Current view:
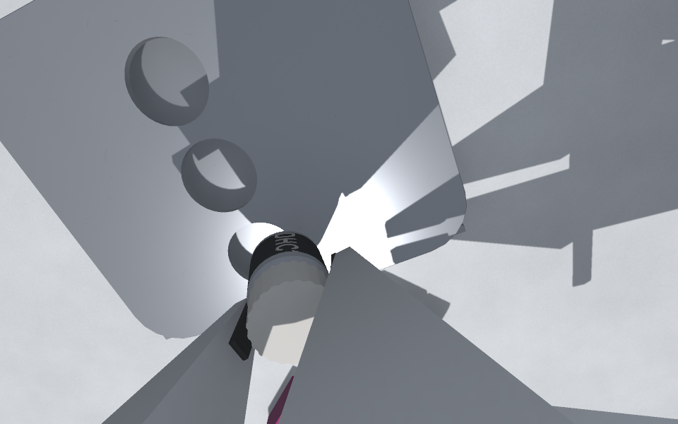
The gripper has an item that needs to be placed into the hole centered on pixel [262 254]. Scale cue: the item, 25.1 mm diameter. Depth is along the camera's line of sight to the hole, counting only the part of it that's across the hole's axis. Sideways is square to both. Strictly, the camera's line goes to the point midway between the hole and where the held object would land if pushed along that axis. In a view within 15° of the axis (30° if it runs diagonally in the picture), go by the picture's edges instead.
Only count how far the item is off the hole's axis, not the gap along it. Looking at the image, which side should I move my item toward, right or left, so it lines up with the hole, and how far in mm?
Left, 9.4 mm
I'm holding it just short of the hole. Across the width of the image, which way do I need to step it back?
To the left.
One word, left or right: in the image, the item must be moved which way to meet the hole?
left
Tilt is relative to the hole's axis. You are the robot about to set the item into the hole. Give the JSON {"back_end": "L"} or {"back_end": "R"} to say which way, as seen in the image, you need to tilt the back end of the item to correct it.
{"back_end": "L"}
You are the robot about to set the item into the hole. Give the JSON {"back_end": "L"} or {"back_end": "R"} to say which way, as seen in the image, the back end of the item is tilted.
{"back_end": "R"}
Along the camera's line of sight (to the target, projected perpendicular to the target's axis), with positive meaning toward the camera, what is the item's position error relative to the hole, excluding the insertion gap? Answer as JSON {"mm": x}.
{"mm": 8.7}
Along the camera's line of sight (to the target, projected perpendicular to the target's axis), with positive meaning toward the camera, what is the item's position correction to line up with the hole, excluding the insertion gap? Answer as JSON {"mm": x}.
{"mm": -8.7}
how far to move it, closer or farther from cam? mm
farther, 8.7 mm
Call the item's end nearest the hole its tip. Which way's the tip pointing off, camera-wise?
Away from the camera.
